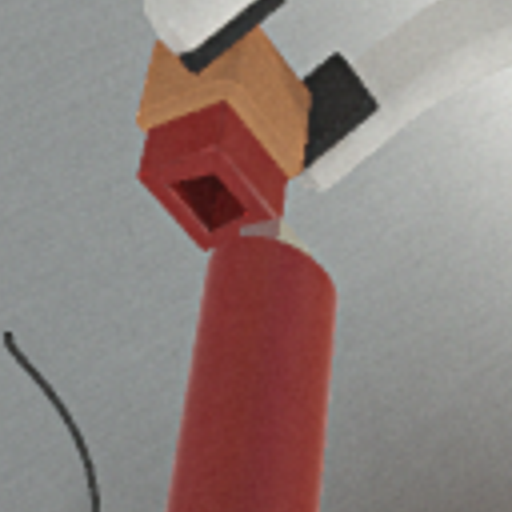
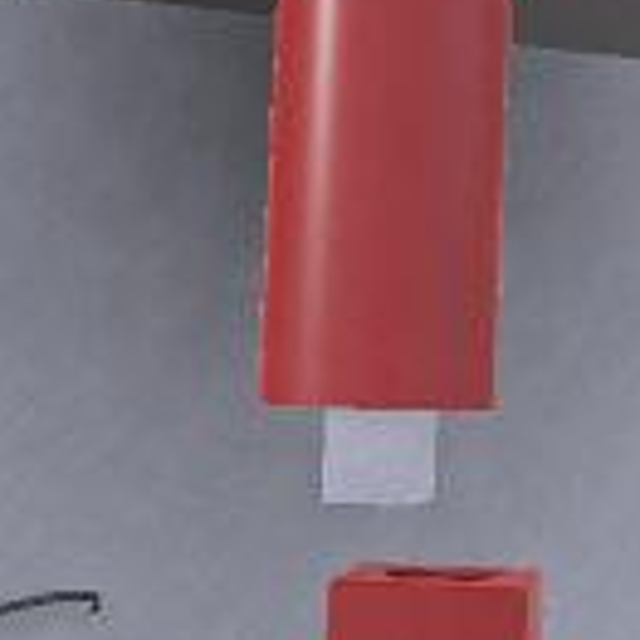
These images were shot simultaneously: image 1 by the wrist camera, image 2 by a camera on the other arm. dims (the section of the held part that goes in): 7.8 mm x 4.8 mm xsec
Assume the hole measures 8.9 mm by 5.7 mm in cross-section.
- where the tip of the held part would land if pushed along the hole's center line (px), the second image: (368,585)
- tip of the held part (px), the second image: (372,501)

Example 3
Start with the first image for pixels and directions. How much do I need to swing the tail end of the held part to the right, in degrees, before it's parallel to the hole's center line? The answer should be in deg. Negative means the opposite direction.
0
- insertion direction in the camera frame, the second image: [-0.03, 1.00, -0.08]
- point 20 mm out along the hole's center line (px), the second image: (451,301)
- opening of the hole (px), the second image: (439,573)
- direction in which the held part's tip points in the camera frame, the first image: [0.01, -0.67, 0.75]
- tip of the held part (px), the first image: (278,240)
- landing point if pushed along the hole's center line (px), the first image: (283,202)
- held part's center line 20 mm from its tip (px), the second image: (385,216)

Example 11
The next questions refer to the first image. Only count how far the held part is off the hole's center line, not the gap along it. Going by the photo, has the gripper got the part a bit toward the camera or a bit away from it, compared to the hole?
A bit toward the camera, 2 mm.

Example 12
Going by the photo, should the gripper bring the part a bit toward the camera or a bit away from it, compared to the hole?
A bit away from the camera, 2 mm.
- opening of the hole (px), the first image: (209,202)
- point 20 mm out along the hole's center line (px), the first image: (185,341)
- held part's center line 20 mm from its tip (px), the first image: (259,386)
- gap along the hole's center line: 6 mm
